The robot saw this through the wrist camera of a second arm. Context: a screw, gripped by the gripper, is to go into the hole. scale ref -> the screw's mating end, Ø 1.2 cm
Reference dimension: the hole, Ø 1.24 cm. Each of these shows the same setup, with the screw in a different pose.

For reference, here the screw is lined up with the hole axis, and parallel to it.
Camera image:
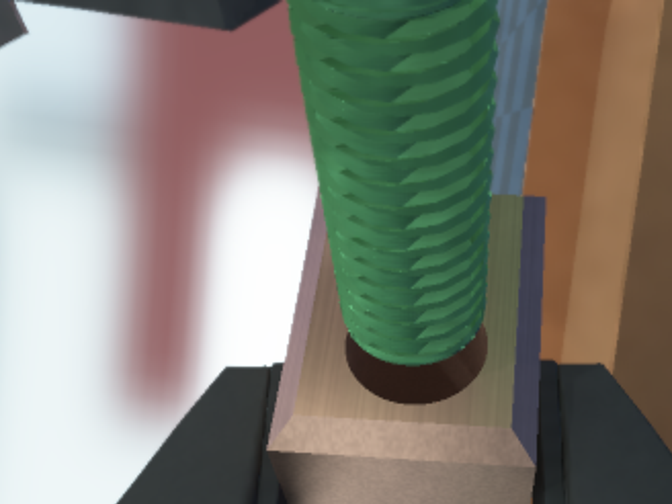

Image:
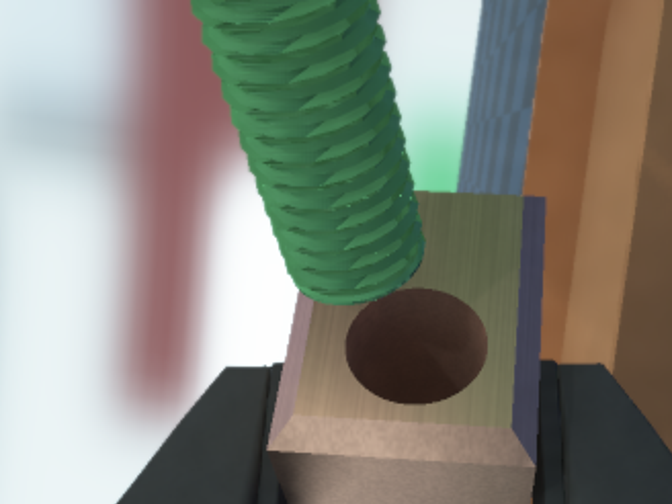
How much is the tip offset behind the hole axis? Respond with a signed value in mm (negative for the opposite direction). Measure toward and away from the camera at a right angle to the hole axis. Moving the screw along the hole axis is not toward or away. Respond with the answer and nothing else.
+5.4

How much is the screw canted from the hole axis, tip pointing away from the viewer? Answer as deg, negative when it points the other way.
-9

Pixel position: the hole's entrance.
(416, 344)
